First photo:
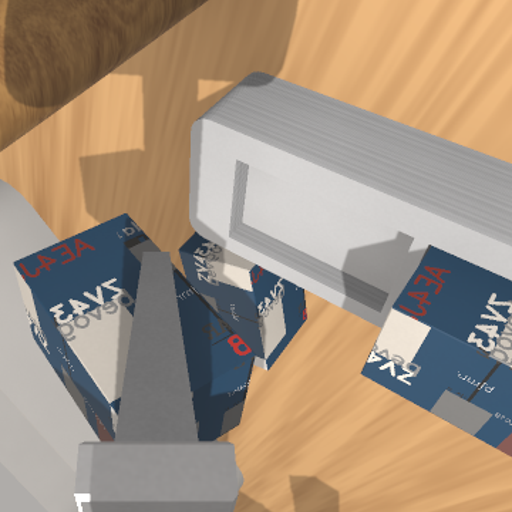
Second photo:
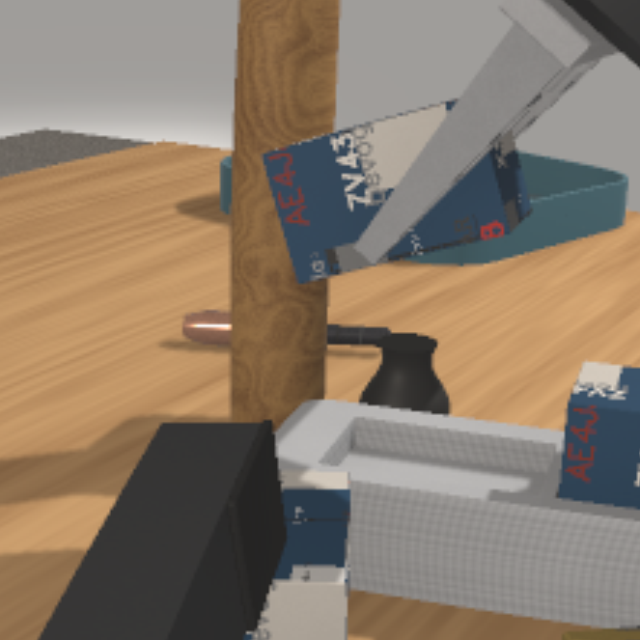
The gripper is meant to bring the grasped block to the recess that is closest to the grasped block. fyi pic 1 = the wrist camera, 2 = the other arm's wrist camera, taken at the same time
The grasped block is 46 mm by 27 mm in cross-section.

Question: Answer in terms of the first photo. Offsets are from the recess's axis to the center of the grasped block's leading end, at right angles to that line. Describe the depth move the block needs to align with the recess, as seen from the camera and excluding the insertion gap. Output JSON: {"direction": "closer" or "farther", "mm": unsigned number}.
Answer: {"direction": "farther", "mm": 2.6}

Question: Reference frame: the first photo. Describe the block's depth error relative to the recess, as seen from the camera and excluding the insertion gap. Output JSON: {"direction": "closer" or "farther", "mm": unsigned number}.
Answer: {"direction": "closer", "mm": 2.6}

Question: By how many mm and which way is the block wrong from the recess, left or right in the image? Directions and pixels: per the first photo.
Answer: 10.5 mm left

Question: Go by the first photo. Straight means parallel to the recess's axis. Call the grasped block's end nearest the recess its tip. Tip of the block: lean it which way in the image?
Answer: Left

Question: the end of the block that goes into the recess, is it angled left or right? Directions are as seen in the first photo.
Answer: right
